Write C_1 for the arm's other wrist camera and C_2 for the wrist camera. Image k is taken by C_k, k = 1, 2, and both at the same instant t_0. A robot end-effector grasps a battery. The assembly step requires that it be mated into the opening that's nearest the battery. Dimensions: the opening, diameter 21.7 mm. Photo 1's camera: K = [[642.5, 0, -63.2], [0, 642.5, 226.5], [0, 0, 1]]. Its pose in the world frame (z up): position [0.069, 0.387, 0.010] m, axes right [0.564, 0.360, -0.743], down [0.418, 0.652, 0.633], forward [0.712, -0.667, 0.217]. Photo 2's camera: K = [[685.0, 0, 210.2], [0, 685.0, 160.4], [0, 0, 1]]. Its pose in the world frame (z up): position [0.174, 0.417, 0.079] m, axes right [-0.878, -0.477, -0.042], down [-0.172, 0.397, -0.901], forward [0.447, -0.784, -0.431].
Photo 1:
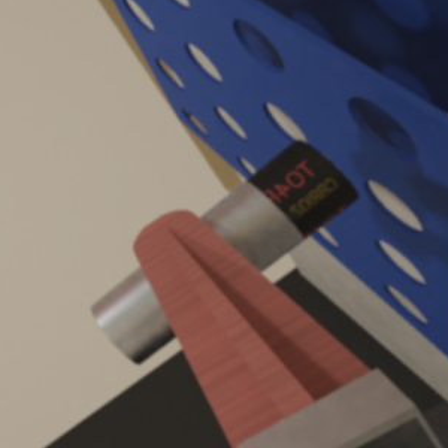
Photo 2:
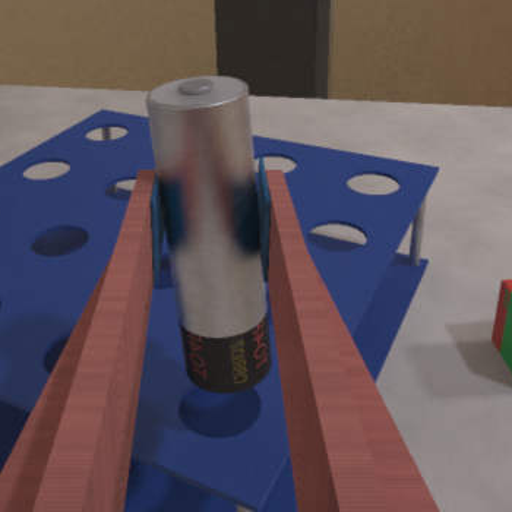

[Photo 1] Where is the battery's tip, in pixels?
x=327, y=168

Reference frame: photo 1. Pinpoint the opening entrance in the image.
x=381, y=129

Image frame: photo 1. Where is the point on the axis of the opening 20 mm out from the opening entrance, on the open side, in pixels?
x=313, y=179

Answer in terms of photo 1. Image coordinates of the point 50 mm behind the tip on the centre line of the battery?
x=170, y=291

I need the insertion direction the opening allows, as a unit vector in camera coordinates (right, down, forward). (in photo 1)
[0.74, -0.63, -0.22]

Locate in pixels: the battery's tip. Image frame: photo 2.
x=228, y=364

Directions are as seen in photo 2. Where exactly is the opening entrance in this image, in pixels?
x=219, y=405

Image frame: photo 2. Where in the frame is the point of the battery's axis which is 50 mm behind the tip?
x=206, y=178

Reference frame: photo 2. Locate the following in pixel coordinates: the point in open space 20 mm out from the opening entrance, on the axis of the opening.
x=216, y=344

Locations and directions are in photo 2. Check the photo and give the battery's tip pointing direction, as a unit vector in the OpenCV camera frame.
[0.10, 0.92, 0.39]

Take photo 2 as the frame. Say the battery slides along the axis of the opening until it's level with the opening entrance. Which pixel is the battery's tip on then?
x=230, y=415

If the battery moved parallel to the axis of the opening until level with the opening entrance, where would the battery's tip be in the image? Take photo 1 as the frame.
x=386, y=124

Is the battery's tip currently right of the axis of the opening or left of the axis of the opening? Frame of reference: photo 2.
right

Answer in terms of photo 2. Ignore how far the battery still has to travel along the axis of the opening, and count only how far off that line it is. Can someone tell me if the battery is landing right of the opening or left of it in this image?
It's landing right of it.

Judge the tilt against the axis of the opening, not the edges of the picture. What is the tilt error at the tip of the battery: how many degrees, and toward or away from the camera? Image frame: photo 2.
2.5° toward the camera

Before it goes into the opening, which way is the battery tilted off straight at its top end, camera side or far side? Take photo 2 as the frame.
Far side

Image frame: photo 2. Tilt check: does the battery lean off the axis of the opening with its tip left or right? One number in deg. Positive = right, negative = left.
3.5

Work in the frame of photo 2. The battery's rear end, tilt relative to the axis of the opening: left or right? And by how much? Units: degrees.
left, 3.5°

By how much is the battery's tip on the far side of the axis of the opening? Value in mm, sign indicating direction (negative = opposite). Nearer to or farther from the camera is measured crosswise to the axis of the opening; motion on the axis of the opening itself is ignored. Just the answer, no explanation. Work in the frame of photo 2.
-4

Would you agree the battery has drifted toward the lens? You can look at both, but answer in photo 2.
Yes

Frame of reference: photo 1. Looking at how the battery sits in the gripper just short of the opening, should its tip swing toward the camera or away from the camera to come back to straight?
Its tip should swing 4.1° away from the camera.

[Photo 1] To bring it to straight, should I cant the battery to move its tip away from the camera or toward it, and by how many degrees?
Tip away from the camera, 4.1°
